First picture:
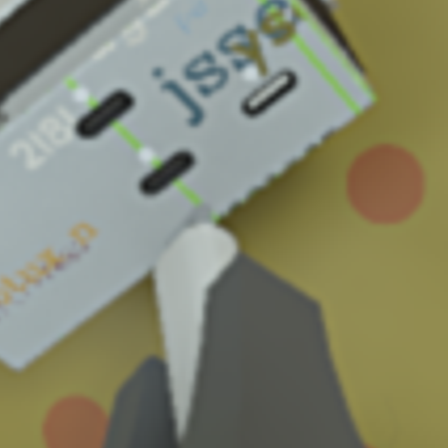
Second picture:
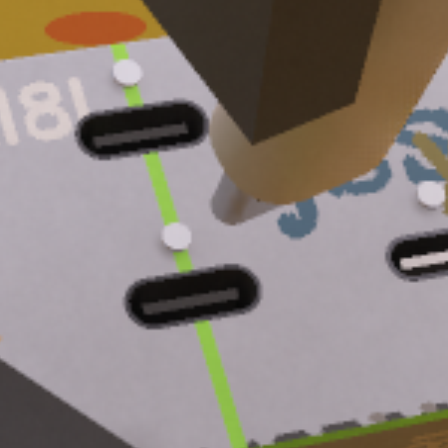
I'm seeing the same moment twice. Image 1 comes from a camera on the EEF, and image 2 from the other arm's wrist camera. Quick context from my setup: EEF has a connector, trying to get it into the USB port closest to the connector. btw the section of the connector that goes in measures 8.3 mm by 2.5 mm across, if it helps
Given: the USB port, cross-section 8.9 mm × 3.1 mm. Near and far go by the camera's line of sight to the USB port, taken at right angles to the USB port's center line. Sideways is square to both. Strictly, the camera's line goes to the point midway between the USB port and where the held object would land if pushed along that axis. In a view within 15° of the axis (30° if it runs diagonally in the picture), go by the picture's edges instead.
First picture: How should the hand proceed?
Turn the connector 14° clockwise, as seen from its rear end. Move the connector 1.4 mm left and 0.9 mm away from the camera. Then push it straight in.

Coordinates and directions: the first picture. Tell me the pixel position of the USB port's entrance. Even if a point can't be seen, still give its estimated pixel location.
(167, 173)

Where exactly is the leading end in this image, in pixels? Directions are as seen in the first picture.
(188, 226)

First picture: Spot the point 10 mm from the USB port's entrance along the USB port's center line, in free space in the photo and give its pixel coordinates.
(174, 212)

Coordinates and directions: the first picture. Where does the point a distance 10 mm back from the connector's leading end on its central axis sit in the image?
(197, 272)

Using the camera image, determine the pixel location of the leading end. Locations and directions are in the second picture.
(270, 191)

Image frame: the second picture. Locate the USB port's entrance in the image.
(193, 296)

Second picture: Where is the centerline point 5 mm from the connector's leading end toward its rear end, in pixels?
(290, 153)

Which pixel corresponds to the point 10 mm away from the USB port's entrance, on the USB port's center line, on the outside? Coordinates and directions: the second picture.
(226, 230)

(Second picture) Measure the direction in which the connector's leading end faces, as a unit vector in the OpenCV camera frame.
[-0.20, 0.41, 0.89]

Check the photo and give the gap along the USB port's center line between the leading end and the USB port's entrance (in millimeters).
14.9 mm

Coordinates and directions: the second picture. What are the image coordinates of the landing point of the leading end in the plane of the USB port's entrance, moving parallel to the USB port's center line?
(217, 292)

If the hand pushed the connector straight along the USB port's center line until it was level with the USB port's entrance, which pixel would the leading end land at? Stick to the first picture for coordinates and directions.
(176, 166)

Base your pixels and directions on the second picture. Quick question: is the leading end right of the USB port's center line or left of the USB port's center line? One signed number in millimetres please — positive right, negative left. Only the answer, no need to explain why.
1.3

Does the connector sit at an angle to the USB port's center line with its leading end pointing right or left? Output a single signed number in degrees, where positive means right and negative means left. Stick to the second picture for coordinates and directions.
0
